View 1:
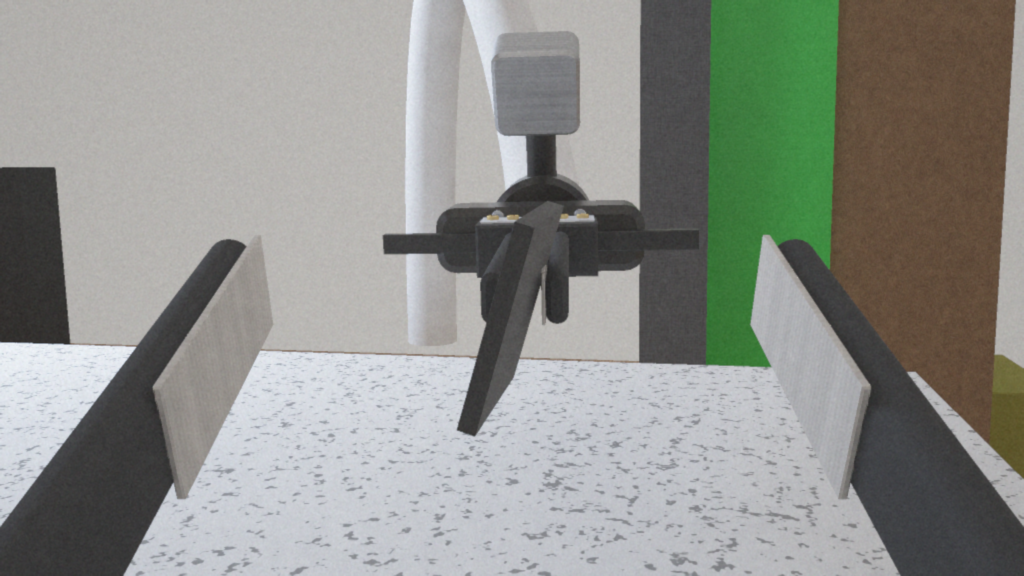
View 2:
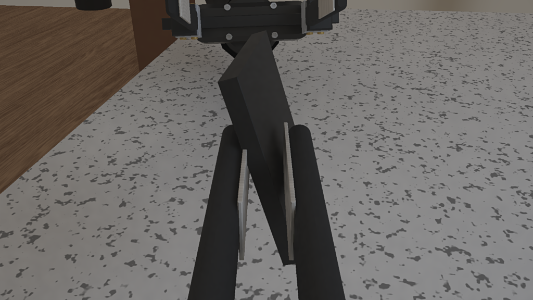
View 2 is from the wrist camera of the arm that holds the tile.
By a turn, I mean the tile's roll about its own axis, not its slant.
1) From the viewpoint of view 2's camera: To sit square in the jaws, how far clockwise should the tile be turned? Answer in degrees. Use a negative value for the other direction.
17.2
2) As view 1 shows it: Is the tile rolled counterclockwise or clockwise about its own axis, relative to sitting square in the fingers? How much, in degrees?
Clockwise, 17.2°
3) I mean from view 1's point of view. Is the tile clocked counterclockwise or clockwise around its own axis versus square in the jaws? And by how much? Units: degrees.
Clockwise, 17.2°
